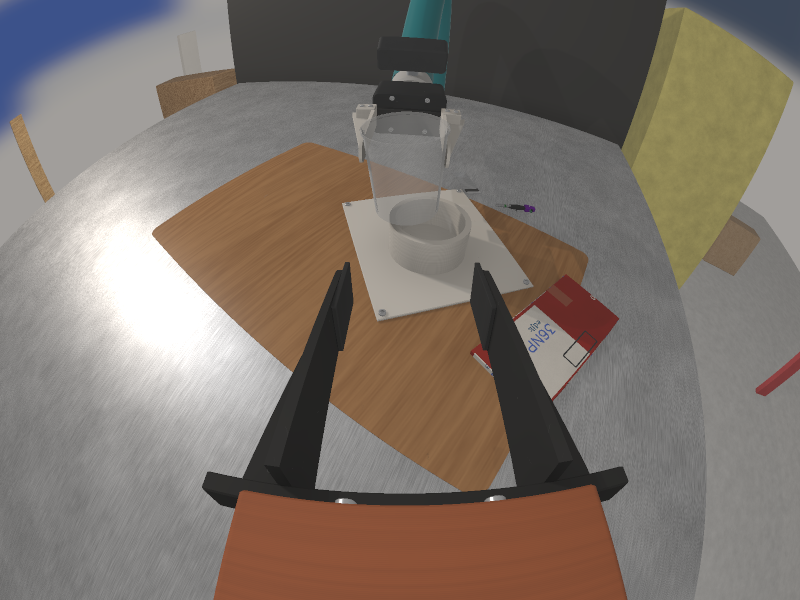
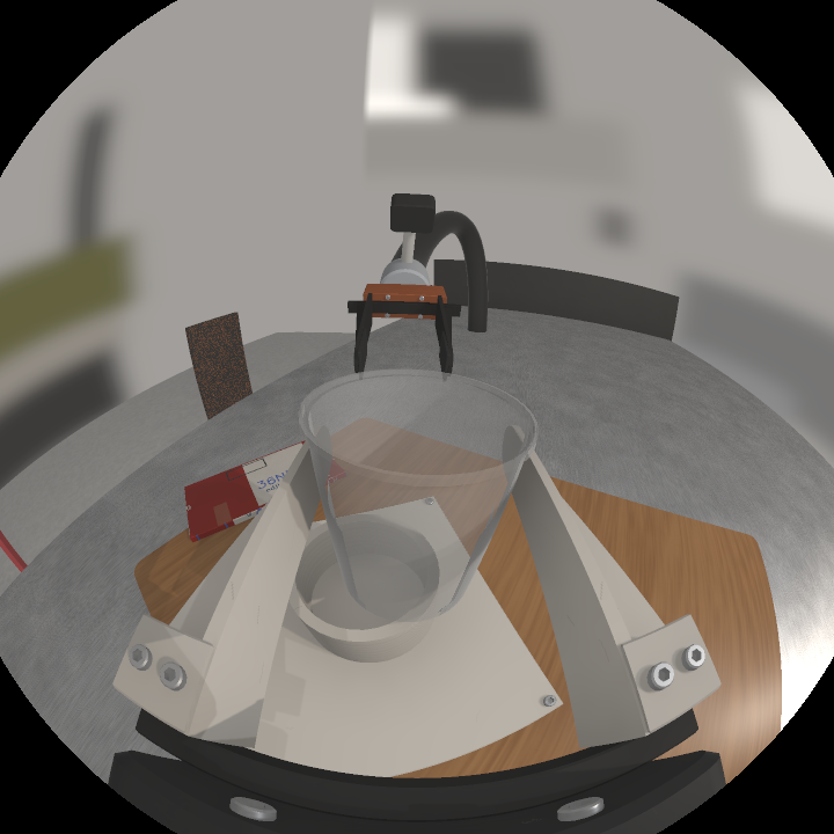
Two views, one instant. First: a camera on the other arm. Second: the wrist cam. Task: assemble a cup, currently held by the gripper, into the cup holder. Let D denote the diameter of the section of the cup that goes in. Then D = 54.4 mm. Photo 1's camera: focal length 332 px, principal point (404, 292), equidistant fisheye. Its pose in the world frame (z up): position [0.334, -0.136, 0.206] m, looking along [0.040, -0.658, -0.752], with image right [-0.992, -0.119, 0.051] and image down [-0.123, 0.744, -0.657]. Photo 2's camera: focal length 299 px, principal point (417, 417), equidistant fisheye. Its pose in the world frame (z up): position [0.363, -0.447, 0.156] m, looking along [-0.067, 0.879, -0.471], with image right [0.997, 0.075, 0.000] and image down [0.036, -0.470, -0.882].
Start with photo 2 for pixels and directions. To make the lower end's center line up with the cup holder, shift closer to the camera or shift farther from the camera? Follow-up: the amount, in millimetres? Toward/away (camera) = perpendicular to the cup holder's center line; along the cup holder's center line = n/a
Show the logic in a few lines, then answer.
Photo 2: lower end at (406, 565), cup holder at (359, 569)
Photo 1: lower end at (406, 205), cup holder at (430, 218)
Let g be the gap along the axis, d the offset away from photo 2's camera, and s the offset to the right in photo 2
s ≈ 20.5 mm
In photo 2 it looks -3.1 mm out along the axis: 0.56 g + 0.82 d - 0.11 s = -3.1
In photo 1 it looks 8.0 mm out along the axis: 0.81 g - 0.56 d - 0.17 s = 8.0
Solving: g = 9.1 mm, d = -7.3 mm
Answer: 7.3 mm farther
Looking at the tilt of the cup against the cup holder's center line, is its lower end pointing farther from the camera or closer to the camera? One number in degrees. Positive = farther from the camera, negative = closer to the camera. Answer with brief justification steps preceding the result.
Lower end at (406, 565)
50 mm back along its center line: (414, 473)
If it were straight, that would be at (402, 477)
The difference has a component of 2.1 px farther from the camera
At about 2.04 px/mm, that's 2.1 / 2.04 = 1.0 mm
Its top leans asin(1.0 / 50) = 1° that way, so its lower end points closer to the camera
Answer: -1
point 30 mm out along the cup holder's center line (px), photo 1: (434, 188)
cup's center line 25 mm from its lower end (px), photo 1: (406, 181)
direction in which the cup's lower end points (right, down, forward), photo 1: [0.02, 0.63, 0.77]
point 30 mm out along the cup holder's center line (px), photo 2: (349, 527)
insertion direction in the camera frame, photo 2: [0.00, 0.88, 0.47]
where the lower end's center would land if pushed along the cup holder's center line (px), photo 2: (407, 576)
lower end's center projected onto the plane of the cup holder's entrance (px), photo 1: (406, 214)
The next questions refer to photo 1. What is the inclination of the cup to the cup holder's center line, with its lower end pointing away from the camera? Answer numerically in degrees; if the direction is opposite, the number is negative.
2
